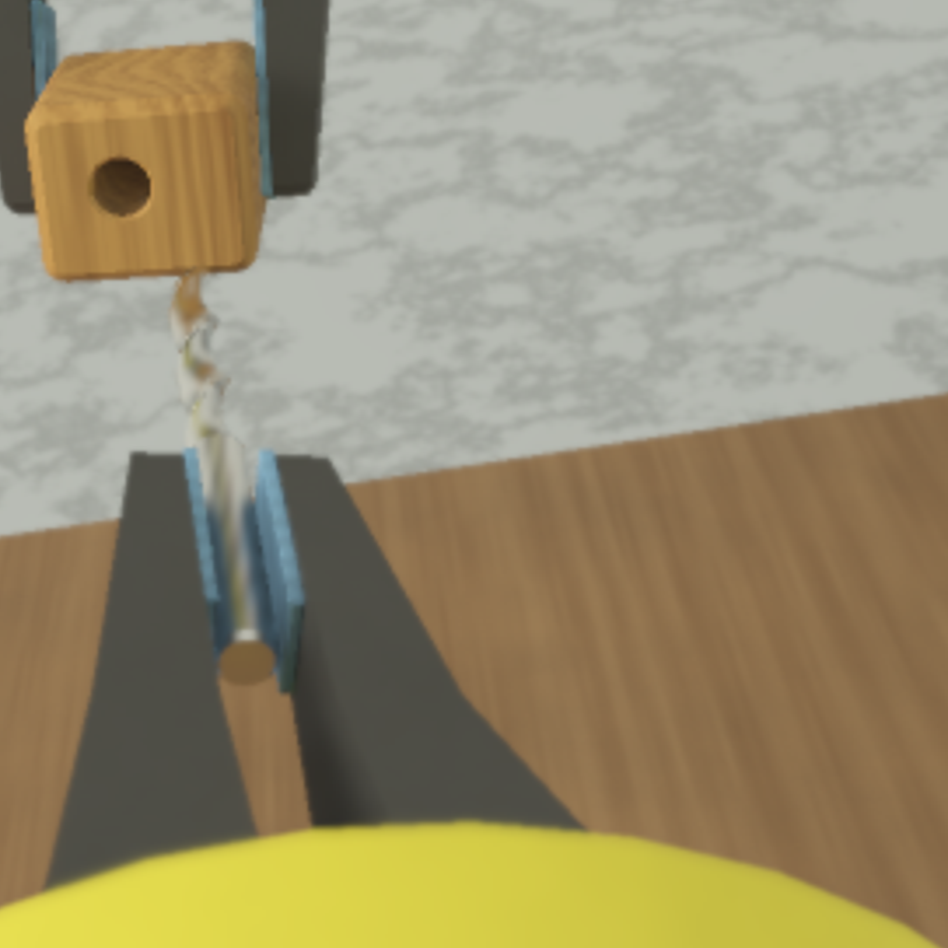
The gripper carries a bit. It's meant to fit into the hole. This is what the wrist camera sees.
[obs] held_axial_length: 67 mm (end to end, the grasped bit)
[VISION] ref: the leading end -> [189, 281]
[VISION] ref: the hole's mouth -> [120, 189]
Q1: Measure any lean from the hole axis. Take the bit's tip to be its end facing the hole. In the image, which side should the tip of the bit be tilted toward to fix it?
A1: Right
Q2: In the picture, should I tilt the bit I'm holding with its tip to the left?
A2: No
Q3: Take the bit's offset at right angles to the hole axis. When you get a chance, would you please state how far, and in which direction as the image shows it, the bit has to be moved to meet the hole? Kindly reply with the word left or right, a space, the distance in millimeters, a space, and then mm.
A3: left 9.5 mm
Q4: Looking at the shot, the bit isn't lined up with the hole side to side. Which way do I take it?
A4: Left
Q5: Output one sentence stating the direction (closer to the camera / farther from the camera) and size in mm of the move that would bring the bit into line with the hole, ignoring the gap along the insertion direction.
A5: Move it 7.1 mm closer to the camera.
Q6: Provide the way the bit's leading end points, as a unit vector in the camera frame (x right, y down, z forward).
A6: [0.00, -0.53, 0.85]
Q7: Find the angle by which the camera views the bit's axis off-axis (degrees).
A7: 24°
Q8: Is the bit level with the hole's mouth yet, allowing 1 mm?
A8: yes
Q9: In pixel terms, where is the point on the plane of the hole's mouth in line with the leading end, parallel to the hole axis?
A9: [189, 280]
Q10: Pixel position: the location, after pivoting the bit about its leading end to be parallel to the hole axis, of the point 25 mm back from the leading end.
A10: [162, 383]
